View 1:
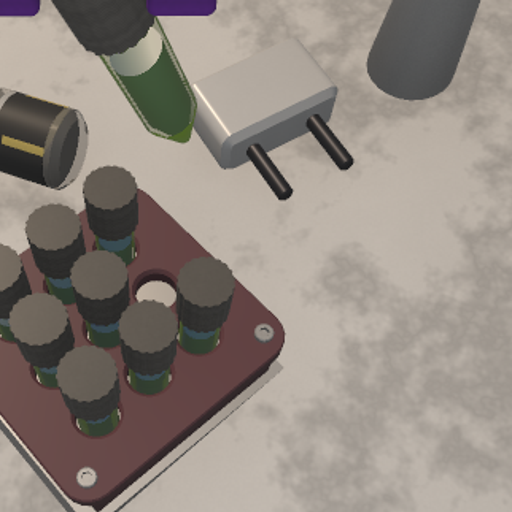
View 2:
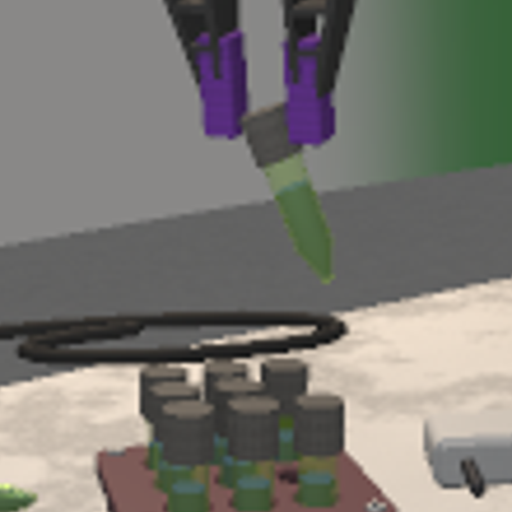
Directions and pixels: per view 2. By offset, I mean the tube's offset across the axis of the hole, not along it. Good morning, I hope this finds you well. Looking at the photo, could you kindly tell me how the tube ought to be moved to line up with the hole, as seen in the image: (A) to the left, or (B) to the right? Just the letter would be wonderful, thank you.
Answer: A

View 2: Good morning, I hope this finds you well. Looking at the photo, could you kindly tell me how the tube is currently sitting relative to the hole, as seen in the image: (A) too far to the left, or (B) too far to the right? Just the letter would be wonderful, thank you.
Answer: B

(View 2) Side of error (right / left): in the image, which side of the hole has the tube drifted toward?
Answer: Right

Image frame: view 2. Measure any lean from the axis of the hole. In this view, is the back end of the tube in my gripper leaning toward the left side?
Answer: Yes

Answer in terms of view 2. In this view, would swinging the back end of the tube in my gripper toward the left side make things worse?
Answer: Yes

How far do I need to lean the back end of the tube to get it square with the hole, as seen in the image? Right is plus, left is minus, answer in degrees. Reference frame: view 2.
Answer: 22°

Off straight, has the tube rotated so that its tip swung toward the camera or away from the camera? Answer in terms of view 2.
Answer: Away from the camera
